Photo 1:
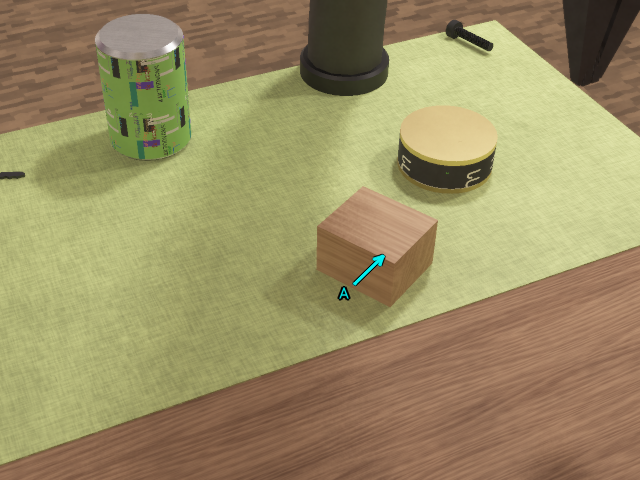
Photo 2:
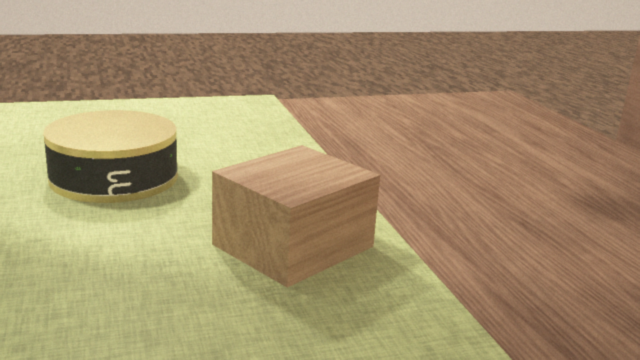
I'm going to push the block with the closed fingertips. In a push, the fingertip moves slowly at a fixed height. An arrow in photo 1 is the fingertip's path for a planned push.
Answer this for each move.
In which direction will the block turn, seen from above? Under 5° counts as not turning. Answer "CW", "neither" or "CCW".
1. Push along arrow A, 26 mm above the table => CCW
